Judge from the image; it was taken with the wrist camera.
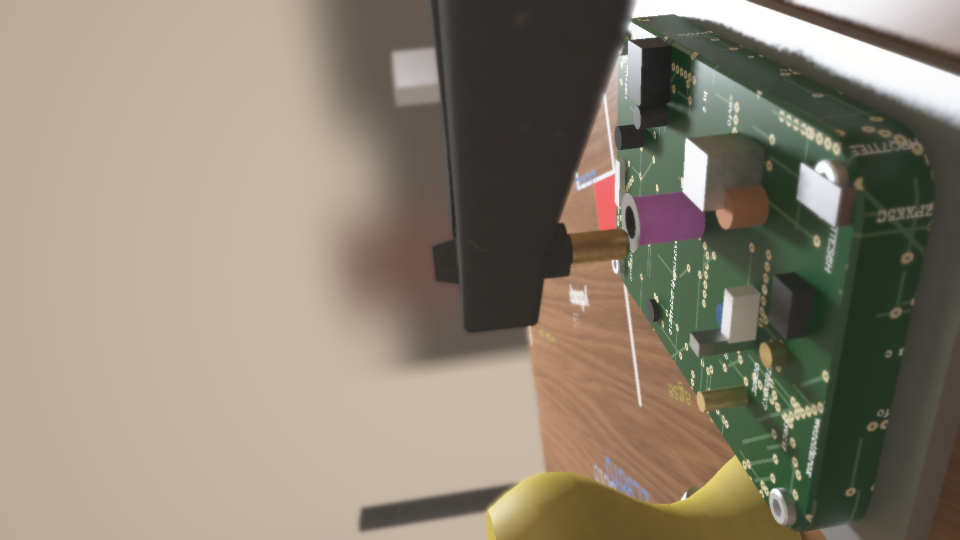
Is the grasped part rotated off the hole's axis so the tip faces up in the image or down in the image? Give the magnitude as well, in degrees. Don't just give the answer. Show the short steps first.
Tip at (627, 242)
30 mm back along its center line: (457, 261)
If it were straight, that would be at (458, 264)
The difference has a component of 3.8 px up in the image
At about 5.79 px/mm, that's 3.8 / 5.79 = 0.7 mm
Its back end leans asin(0.7 / 30) = 1° that way, so its tip points down in the image
=> down, 1 deg

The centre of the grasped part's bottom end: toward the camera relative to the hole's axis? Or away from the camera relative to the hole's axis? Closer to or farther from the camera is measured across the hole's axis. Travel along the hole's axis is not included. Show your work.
Tip at (627, 242), hole at (630, 222)
Gap along the axis ≈ 1.5 mm
Pushed straight in, it lands at (635, 241)
Its miss has a component of 2.3 px toward the camera
Scale that way ≈ 1.67 px/mm
Offset = 2.3 / 1.67 = 1.4 mm
=> toward

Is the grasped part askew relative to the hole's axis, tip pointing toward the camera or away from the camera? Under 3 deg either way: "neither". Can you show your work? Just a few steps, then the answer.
If it were straight, the grasped part would be seen about 74° from end-on
It's seen about 76° from end-on
Its back end leans 76 - 74 = 2° away from the camera, so its tip points toward the camera
=> neither

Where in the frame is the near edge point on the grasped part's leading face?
(629, 242)

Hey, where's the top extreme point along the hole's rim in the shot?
(628, 205)

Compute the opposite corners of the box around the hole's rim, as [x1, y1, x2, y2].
[625, 205, 636, 239]

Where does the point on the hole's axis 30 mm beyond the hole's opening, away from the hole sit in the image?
(463, 243)

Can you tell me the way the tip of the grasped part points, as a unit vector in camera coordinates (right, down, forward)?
[0.99, -0.11, 0.06]

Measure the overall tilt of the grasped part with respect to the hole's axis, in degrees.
3 deg
